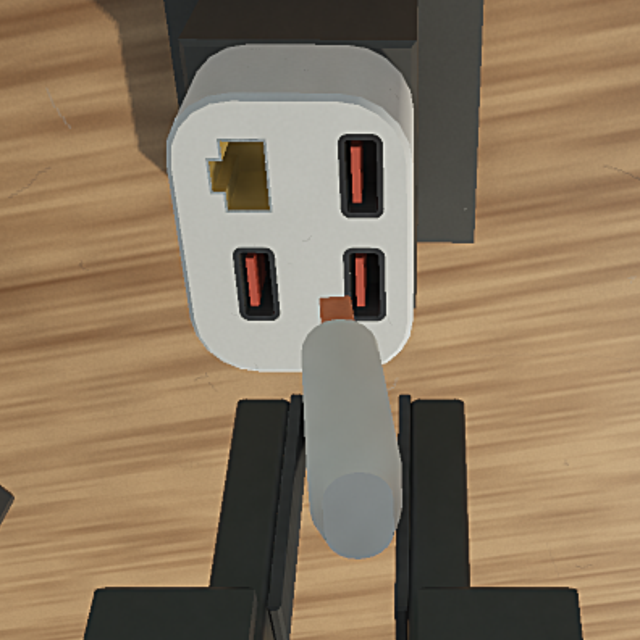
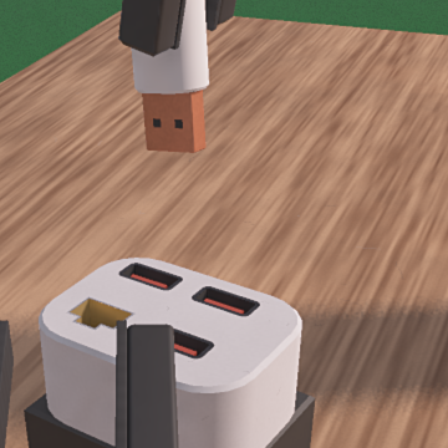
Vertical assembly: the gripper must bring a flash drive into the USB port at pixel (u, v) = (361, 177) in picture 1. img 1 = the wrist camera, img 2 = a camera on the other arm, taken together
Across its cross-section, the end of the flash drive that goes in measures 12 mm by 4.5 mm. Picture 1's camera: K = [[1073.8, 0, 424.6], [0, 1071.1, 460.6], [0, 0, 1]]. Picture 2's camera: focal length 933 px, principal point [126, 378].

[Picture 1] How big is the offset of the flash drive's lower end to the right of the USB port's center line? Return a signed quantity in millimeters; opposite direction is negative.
-1

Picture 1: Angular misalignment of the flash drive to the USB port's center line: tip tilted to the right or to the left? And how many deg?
Left, 5°

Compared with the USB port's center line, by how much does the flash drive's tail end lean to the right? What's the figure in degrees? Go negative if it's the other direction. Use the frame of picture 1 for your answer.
5

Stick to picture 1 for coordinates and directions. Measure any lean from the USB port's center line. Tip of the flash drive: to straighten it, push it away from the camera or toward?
Toward

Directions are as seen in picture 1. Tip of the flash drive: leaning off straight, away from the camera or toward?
Away

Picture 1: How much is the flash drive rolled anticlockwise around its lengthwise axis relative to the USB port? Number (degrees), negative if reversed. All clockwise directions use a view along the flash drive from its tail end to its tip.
0

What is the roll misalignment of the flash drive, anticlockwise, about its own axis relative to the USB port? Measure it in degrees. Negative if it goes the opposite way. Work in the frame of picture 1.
0

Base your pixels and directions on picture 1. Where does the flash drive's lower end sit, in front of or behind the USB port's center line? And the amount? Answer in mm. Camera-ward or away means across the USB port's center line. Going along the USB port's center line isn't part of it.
Behind, 9 mm

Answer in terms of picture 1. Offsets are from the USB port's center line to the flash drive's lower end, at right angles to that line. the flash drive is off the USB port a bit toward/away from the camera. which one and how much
away, 9 mm
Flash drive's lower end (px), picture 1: [336, 334]
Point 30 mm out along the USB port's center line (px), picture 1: [351, 268]
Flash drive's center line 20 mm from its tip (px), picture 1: [344, 396]
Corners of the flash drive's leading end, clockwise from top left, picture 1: [319, 296], [350, 295], [354, 370], [323, 372]
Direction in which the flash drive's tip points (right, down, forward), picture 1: [-0.12, -0.50, 0.86]
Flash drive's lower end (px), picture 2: [176, 149]
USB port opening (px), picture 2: [150, 276]
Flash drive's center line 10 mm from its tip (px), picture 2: [172, 99]
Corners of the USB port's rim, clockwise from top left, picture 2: [121, 273], [134, 264], [179, 279], [166, 288]
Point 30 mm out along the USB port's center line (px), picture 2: [147, 154]
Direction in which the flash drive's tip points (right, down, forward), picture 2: [0.09, 0.90, 0.43]
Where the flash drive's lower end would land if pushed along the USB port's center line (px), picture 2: [176, 291]
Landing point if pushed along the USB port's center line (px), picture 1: [349, 226]

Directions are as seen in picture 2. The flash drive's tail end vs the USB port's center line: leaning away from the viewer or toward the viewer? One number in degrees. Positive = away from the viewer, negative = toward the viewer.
11

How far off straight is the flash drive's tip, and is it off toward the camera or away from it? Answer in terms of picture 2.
11°, toward the camera
